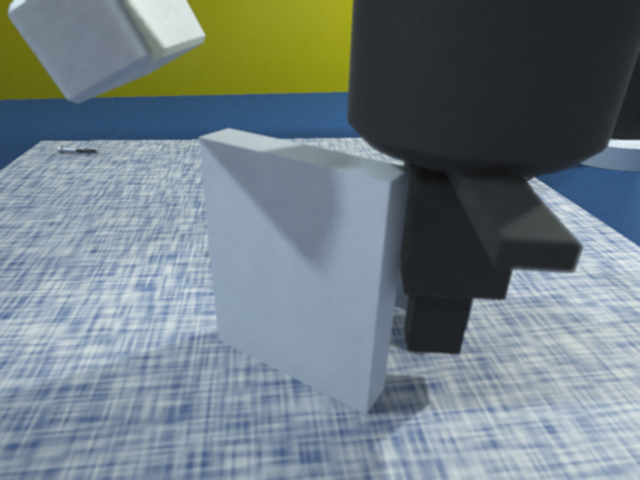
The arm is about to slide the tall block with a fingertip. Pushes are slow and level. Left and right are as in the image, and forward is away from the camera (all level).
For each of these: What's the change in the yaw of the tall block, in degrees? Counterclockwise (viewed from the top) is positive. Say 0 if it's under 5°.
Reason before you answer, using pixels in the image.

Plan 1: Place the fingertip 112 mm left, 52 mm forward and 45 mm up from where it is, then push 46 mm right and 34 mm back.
Center of mass: [296, 270]
Path: [139, 163] to [240, 199]
The line of the push goes through the center of mass.
That leaves almost no lever to turn it.
Answer: 0
